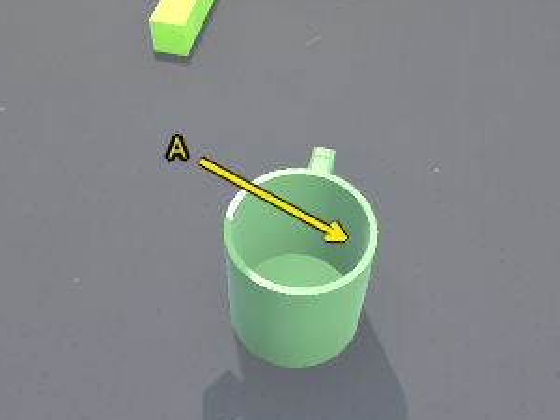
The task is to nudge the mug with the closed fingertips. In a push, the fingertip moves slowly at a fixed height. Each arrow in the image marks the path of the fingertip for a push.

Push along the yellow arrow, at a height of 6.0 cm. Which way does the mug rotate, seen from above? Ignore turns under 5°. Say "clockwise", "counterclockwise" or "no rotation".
clockwise

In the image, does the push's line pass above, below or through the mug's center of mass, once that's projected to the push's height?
Above it

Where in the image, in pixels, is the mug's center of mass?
[299, 266]

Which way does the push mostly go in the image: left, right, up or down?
right

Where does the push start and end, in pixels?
From [201, 161] to [343, 237]
